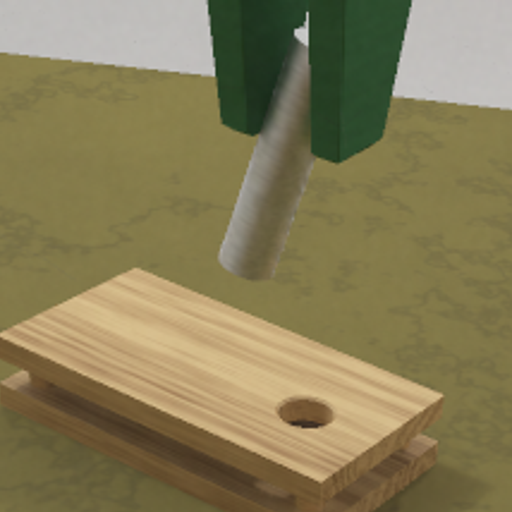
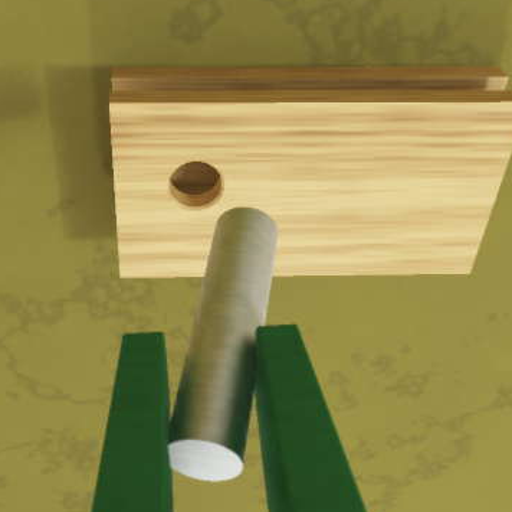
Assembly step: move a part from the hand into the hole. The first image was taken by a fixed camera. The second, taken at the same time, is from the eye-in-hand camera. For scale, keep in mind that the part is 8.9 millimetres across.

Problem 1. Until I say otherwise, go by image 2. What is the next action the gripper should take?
Tilt the part's back end 13 degrees to the right and 7 degrees toward the viewer, pivoting on its tip. Shift the part 7.2 mm to the left and 9.7 mm away from the viewer. Then slide it straight in.
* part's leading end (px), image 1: (246, 265)
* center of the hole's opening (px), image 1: (306, 411)
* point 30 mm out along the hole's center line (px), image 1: (317, 248)
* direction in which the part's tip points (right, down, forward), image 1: [-0.36, 0.76, 0.55]
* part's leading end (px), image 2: (246, 230)
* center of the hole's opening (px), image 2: (195, 186)
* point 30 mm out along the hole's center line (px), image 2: (204, 294)
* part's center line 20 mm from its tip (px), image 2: (225, 341)
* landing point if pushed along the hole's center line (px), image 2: (231, 132)
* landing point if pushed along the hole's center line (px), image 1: (240, 423)
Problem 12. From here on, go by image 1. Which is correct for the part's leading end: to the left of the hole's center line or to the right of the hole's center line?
left
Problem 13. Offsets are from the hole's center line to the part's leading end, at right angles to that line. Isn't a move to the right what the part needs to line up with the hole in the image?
Yes
